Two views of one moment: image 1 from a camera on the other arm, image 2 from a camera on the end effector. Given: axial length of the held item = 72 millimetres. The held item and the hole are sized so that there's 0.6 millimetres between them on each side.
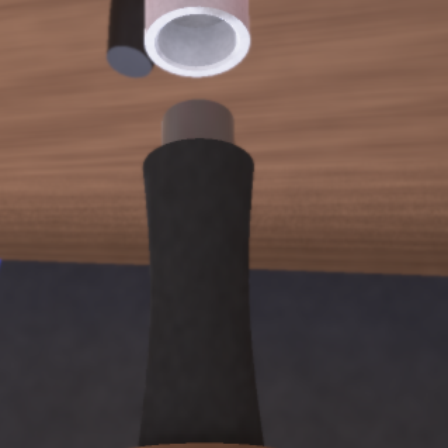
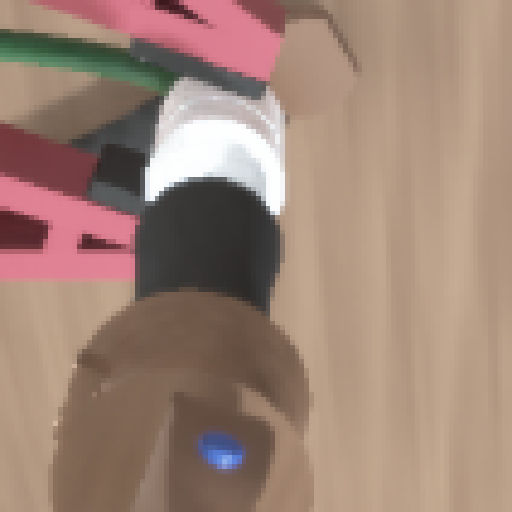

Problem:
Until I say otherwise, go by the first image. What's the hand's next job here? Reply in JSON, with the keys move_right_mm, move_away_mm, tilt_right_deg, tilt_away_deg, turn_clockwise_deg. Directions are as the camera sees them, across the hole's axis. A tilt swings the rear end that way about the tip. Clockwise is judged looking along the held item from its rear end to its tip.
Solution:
{"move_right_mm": 0.0, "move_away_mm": 0.0, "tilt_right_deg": 0, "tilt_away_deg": 0, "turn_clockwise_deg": 0}
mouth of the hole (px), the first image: (197, 44)
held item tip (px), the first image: (197, 119)
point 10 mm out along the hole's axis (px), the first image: (197, 109)
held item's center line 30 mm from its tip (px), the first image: (200, 351)
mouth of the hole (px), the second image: (214, 187)
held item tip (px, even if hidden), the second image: (210, 224)
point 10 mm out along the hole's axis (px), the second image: (211, 219)
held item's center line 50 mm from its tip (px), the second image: (186, 452)
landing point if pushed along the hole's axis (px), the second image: (214, 187)
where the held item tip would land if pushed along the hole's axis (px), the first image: (197, 44)
